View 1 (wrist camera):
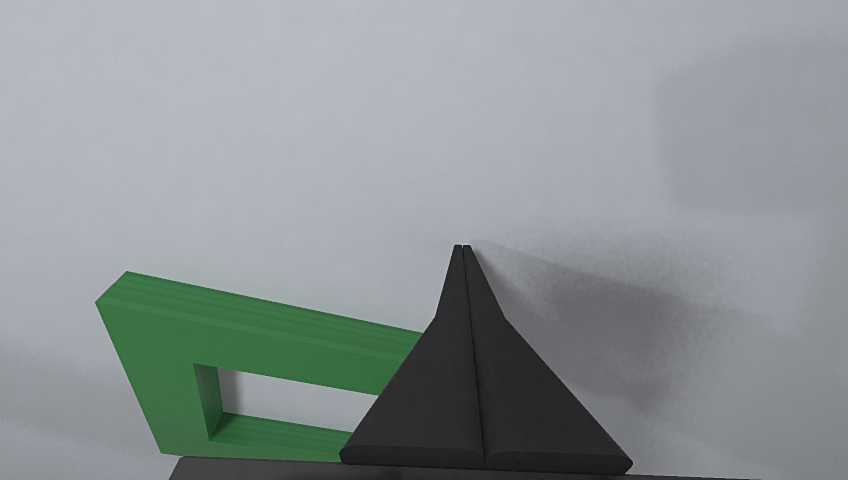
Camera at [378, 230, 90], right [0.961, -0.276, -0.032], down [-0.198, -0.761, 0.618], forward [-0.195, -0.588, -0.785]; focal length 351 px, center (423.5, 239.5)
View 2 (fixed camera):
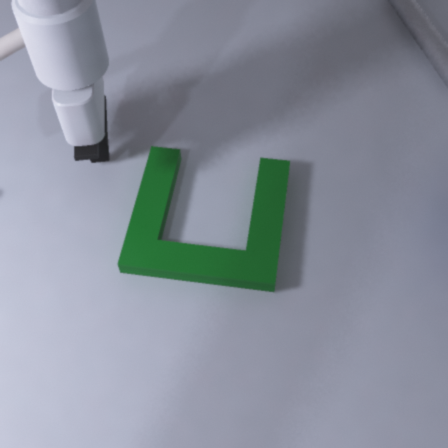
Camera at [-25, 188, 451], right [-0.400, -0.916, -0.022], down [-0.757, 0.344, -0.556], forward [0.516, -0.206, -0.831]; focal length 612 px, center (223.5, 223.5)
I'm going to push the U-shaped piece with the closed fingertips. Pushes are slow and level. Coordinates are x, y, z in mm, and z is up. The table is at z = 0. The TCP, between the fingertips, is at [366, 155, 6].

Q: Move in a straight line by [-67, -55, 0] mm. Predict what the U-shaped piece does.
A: It slides, and turns clockwise by about 10° (seen from above).

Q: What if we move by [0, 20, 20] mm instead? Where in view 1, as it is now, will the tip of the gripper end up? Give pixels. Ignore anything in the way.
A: [446, 260]

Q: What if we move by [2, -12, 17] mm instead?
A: [479, 329]

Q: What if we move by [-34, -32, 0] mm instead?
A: [393, 338]
